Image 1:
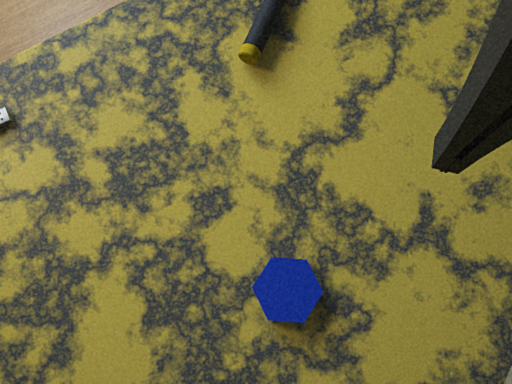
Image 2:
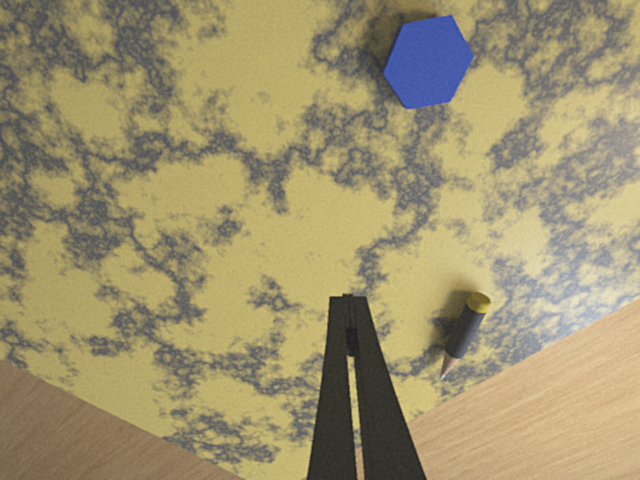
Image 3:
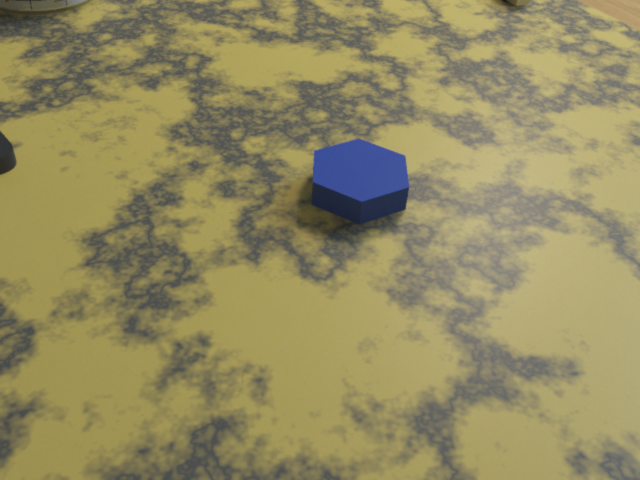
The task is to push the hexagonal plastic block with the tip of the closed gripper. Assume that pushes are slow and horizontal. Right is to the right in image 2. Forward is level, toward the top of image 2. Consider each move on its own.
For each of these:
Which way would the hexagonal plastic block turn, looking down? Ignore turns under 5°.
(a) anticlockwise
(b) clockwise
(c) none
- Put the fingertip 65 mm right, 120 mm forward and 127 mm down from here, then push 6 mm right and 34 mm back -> b
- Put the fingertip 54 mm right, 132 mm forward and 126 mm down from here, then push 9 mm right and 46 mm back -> b
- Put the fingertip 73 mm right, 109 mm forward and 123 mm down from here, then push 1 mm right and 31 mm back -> b
